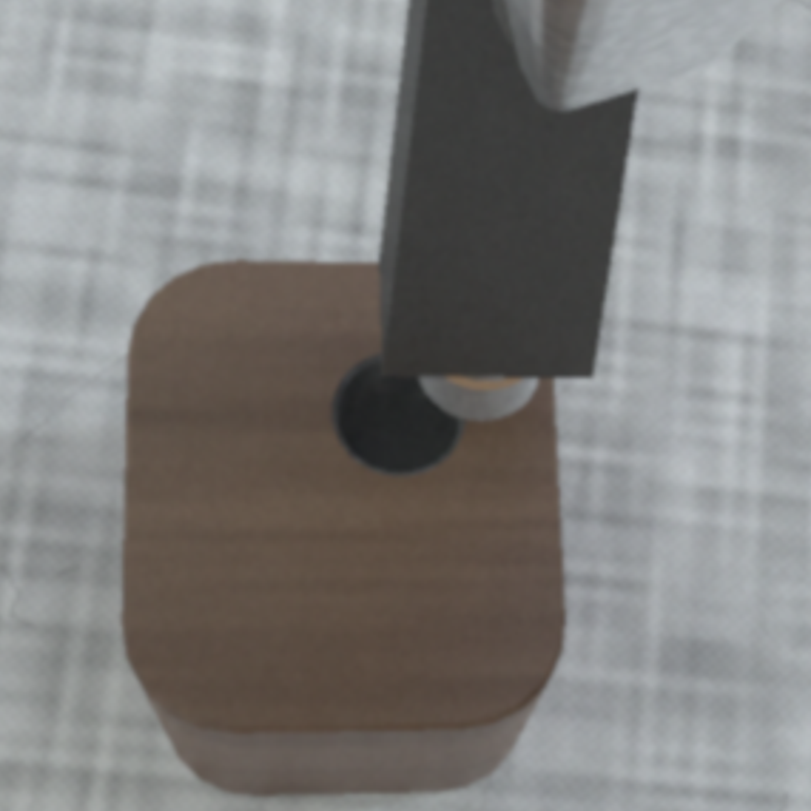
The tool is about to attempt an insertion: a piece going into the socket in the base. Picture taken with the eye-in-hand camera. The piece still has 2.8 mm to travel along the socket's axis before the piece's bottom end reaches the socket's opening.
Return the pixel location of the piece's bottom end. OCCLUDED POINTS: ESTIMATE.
(477, 371)

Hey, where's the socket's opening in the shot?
(398, 413)

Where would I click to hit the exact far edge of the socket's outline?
(407, 357)

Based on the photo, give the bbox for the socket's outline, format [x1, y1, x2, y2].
[337, 357, 459, 470]

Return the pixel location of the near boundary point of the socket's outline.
(390, 470)

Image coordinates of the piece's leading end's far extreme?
(484, 322)

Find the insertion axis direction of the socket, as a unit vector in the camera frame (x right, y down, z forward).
[-0.12, 0.24, 0.96]

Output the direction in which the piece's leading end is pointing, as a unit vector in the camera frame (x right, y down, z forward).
[-0.12, 0.40, 0.91]

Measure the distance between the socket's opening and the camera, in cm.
10.2 cm

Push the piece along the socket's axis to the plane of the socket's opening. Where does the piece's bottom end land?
(474, 390)

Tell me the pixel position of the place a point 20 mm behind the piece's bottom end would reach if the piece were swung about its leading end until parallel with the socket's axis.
(510, 203)

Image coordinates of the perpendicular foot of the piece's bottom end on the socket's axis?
(400, 395)

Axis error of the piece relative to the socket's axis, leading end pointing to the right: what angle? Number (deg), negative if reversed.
1

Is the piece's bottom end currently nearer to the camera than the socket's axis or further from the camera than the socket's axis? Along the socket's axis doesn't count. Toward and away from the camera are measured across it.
further

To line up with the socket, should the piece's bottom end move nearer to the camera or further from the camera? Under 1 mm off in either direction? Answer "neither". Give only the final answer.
nearer

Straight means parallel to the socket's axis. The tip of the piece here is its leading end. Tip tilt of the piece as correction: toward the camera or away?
As correction, the tip should be tilted 10° away from the camera.
